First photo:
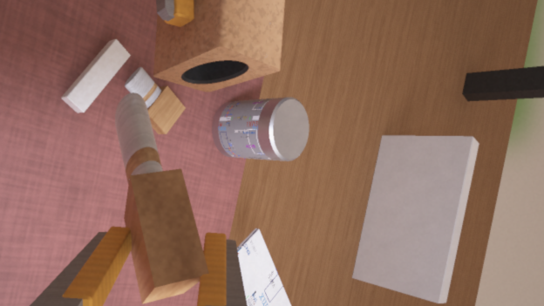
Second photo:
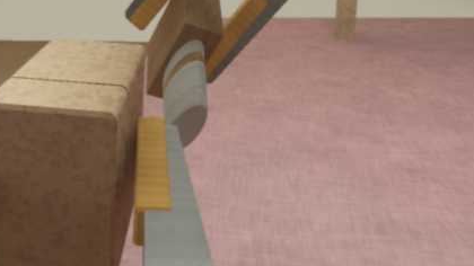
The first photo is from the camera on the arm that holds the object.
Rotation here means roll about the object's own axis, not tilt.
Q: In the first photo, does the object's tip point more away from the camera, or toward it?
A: Away

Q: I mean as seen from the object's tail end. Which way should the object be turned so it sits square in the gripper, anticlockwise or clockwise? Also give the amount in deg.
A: 14° anticlockwise

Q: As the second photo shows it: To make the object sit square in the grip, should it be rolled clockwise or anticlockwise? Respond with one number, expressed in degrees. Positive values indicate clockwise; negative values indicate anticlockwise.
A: 14
